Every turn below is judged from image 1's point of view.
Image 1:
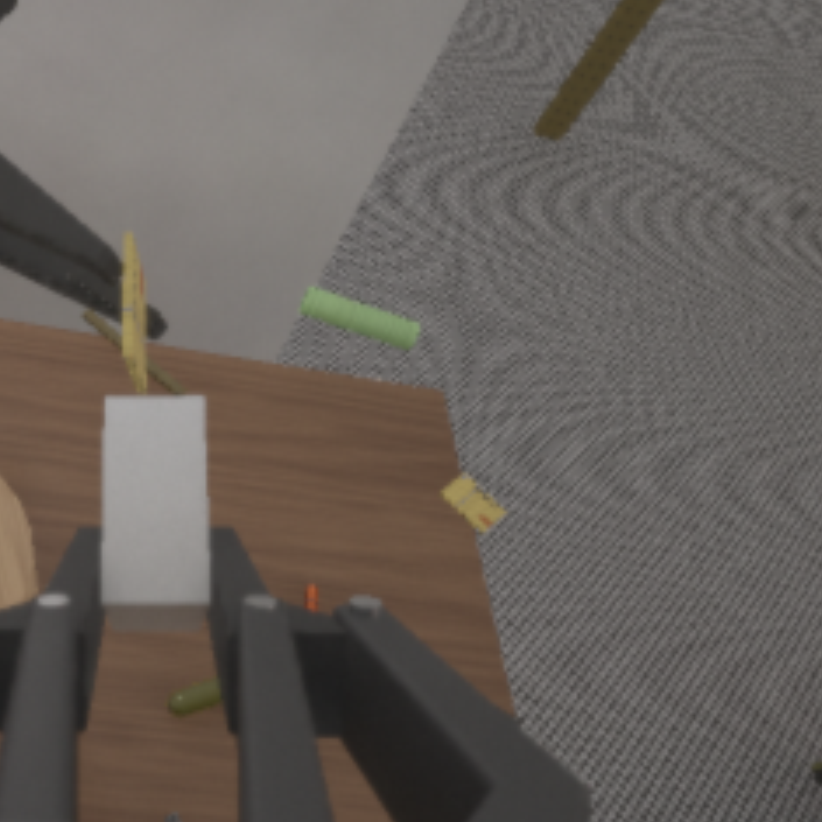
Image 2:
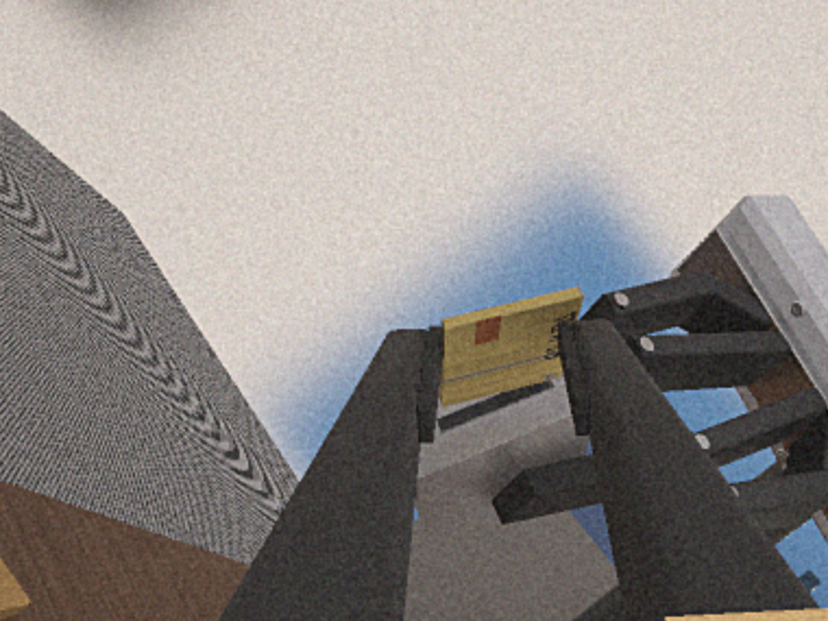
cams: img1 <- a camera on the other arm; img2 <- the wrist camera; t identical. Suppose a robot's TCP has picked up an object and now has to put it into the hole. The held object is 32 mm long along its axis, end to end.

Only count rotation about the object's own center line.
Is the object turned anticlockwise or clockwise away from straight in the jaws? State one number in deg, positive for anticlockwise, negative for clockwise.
-15
